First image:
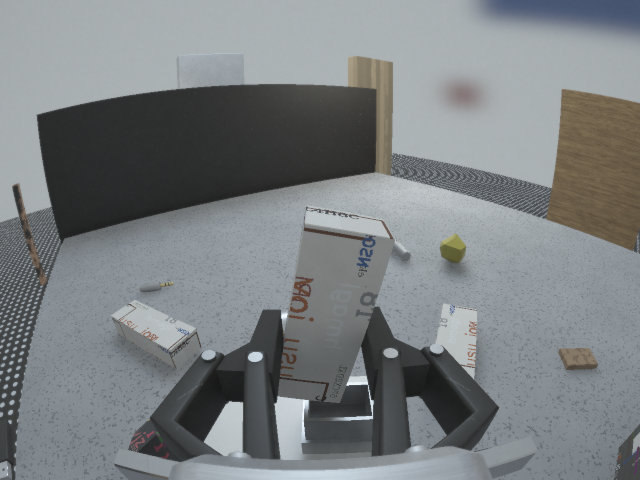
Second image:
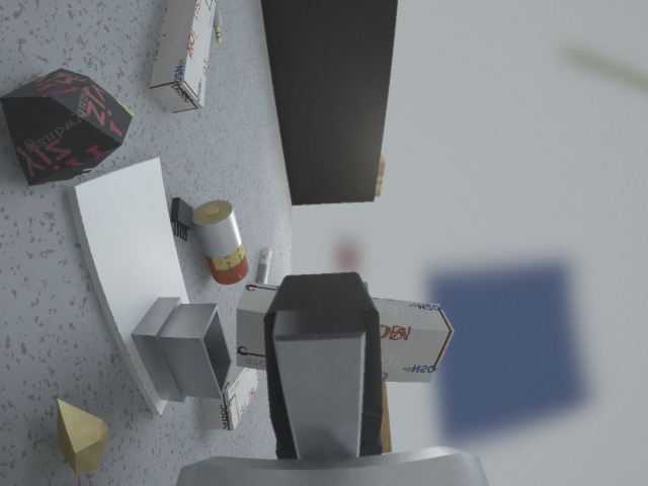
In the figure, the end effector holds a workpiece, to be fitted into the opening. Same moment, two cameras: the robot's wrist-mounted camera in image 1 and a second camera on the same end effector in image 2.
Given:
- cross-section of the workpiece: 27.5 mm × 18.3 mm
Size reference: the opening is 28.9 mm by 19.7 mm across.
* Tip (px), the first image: [308, 384]
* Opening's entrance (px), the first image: [339, 400]
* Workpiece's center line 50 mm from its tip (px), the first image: [330, 293]
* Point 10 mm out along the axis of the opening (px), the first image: [339, 387]
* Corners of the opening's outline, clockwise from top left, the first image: [309, 385], [367, 384], [372, 415], [307, 417]
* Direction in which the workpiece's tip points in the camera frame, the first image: [-0.18, 0.90, 0.39]
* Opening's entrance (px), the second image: [218, 351]
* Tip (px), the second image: [241, 324]
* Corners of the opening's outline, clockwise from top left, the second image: [217, 309], [230, 361], [221, 392], [203, 339]
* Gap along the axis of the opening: 12.4 mm
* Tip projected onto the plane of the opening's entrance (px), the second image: [210, 324]
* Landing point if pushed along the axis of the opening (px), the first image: [309, 401]

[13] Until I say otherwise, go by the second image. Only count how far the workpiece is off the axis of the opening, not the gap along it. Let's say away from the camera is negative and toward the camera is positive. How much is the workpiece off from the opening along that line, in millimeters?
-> +8.8 mm

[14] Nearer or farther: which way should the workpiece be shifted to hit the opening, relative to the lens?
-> Farther

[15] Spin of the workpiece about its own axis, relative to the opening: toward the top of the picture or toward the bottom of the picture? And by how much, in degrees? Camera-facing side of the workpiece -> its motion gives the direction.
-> Down, 1 degree

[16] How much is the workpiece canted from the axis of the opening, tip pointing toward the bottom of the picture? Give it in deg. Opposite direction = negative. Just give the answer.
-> -9

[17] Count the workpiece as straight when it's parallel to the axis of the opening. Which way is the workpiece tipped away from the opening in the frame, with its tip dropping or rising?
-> rising

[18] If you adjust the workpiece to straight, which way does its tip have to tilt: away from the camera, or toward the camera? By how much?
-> Away from the camera, 7 degrees

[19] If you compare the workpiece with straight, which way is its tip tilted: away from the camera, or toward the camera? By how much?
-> Toward the camera, 7 degrees
